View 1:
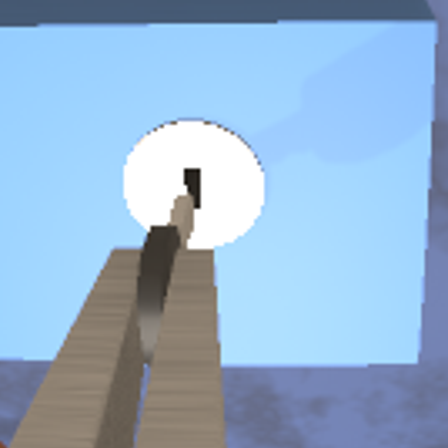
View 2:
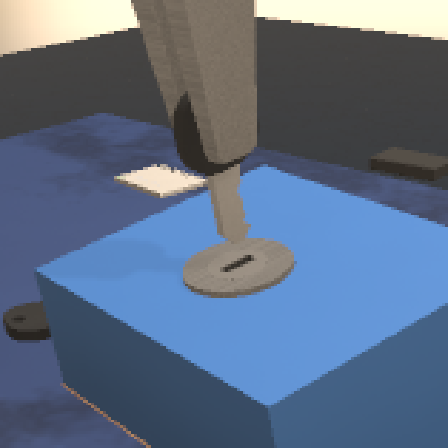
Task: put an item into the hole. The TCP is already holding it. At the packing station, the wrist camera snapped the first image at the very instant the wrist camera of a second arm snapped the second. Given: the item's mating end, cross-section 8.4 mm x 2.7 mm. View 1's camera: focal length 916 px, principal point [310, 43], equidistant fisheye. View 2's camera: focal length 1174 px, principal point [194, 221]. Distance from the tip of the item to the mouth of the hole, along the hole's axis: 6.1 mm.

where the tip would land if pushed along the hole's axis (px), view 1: [190, 191]
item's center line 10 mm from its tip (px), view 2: [230, 202]
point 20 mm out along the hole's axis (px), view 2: [223, 187]
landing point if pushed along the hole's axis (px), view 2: [241, 263]
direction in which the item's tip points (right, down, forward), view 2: [0.18, 0.88, 0.44]
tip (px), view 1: [186, 207]
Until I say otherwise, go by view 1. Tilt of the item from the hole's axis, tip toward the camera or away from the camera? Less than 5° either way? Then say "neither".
neither
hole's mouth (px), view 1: [193, 187]
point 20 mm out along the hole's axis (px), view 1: [181, 243]
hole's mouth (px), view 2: [237, 264]
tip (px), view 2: [237, 240]
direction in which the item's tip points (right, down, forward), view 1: [0.01, -0.30, 0.95]
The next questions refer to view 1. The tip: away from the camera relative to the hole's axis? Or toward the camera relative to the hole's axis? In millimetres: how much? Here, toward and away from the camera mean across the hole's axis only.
0.9 mm away
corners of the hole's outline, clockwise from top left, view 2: [218, 269], [248, 255], [256, 258], [226, 273]
